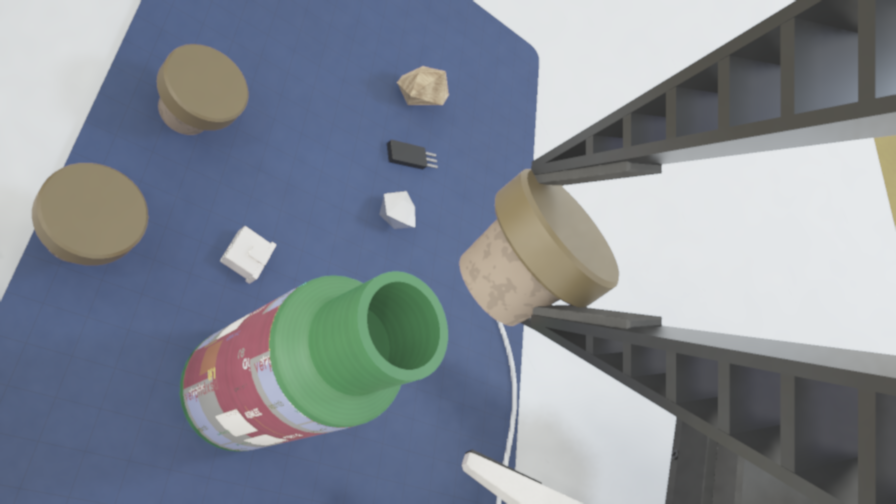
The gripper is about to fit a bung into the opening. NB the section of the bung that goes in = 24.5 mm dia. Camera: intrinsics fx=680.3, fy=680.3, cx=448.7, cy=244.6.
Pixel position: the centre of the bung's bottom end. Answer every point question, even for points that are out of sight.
(490, 288)
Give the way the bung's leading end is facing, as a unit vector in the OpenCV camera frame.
[-0.70, 0.58, 0.42]
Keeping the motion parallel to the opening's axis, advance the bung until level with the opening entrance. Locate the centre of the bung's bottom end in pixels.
(410, 320)
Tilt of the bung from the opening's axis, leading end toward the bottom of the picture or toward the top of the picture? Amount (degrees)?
15° down
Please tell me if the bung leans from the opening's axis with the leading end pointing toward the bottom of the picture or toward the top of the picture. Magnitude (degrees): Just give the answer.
15° down
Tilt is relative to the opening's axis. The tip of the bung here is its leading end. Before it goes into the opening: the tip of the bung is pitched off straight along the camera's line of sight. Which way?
Toward the lens
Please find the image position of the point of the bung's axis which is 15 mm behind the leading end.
(536, 253)
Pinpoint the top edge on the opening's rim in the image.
(388, 282)
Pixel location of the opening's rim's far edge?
(436, 312)
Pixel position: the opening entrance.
(404, 324)
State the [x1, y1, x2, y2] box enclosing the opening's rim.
[366, 281, 440, 369]
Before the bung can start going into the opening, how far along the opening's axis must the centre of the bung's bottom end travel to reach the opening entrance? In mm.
33.6 mm
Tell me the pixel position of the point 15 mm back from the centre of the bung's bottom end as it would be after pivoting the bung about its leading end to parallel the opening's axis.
(534, 271)
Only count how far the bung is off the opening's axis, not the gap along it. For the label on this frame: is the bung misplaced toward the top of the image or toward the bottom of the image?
Top
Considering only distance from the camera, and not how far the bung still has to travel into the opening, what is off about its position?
It is too far from the camera
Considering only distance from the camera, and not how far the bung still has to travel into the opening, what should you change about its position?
Move it closer to the camera
